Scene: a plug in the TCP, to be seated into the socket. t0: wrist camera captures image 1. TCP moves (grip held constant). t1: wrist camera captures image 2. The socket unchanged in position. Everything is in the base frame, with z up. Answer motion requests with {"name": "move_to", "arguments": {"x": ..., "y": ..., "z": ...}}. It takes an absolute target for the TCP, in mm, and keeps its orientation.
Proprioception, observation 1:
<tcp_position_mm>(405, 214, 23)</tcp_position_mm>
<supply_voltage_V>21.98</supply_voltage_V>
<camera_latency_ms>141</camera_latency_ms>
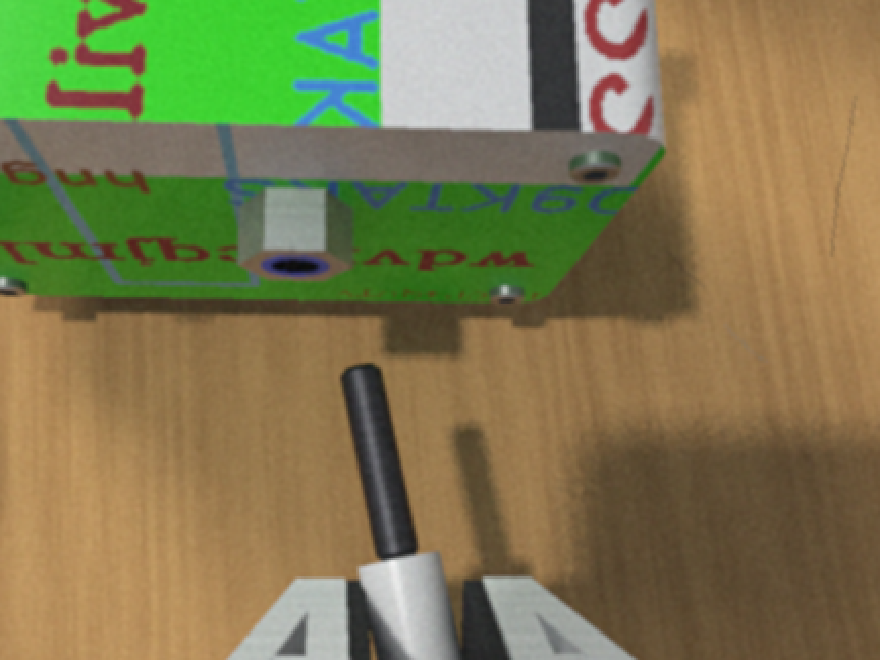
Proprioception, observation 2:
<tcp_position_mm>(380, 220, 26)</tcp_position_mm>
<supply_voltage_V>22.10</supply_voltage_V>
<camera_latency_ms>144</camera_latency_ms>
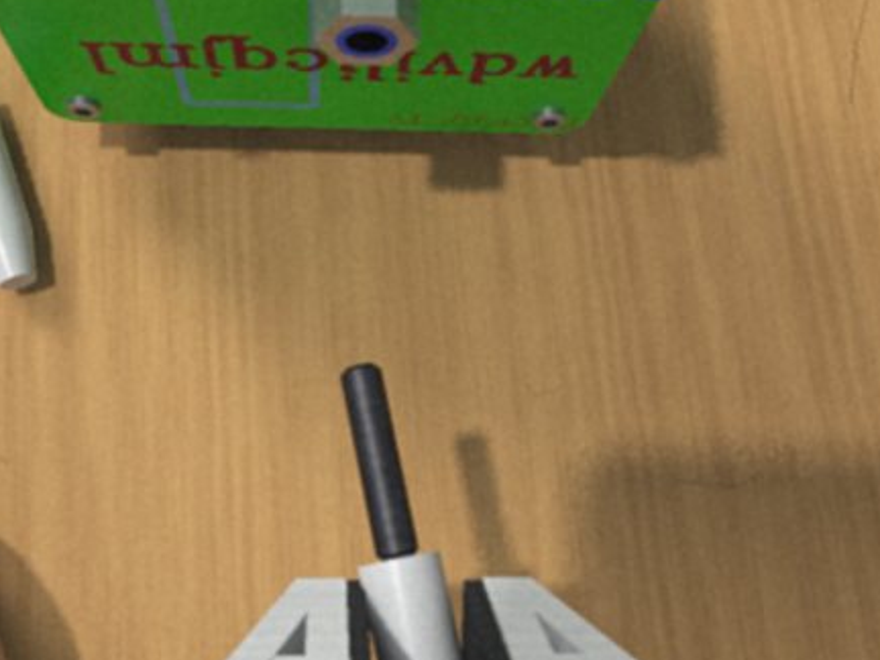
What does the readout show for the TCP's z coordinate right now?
26

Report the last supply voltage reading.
22.10 V

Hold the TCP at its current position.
{"name": "move_to", "arguments": {"x": 380, "y": 220, "z": 26}}
